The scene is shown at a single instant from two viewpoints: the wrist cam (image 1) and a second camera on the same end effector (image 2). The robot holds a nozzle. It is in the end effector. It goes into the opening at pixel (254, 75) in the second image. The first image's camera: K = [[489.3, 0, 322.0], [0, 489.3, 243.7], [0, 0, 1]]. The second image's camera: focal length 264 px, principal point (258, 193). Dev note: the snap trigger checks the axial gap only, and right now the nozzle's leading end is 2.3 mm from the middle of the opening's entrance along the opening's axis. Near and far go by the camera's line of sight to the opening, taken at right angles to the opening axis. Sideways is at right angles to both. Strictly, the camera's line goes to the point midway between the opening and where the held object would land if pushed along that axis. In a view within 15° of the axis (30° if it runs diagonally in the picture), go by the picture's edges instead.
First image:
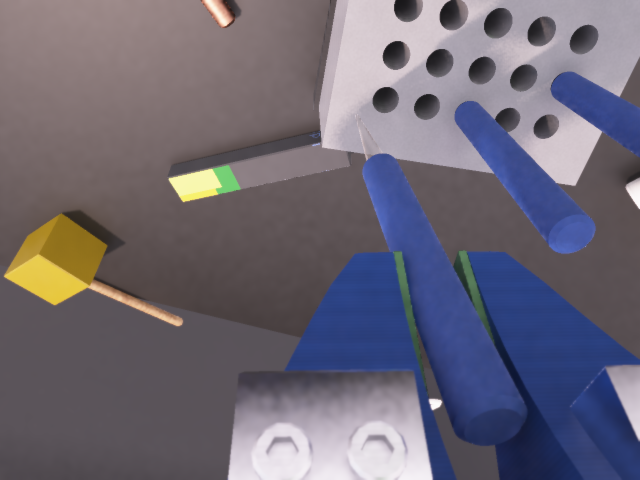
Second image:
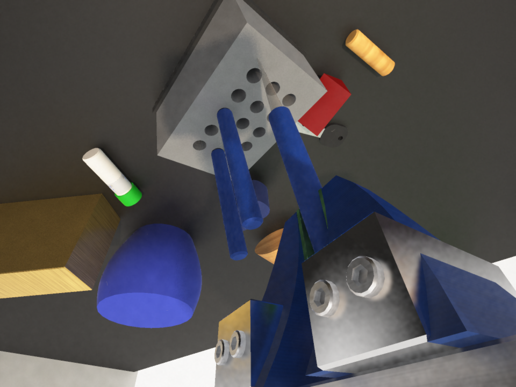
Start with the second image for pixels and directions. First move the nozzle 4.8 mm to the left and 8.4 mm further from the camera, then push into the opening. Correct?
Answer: No. Tilt the nozzle's tail end 2 degrees to the right, pivoting on its tip. Then make that move, and push it straight in.
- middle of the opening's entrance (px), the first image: (385, 100)
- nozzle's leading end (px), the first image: (356, 115)
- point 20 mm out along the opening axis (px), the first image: (396, 122)
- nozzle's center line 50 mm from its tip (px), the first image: (389, 190)
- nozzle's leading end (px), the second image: (257, 58)
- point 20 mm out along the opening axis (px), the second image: (264, 99)
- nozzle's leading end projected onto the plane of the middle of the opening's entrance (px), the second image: (256, 56)
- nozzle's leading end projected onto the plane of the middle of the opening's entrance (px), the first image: (356, 113)
